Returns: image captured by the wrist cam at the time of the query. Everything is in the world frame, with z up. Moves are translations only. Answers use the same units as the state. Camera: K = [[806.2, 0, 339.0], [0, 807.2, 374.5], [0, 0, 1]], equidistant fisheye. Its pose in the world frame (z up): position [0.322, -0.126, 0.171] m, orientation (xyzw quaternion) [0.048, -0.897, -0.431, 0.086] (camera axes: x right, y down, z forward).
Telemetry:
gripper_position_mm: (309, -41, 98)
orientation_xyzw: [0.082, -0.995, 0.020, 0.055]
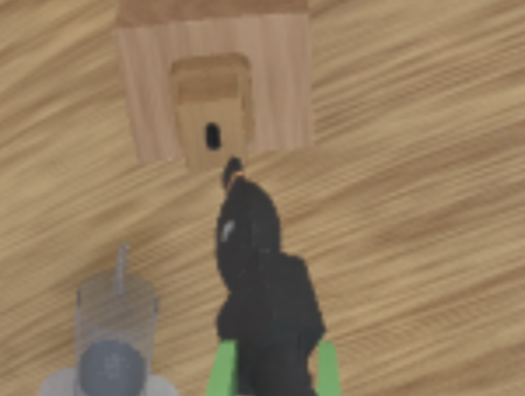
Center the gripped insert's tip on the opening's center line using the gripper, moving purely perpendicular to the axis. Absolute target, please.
(312, -39, 98)
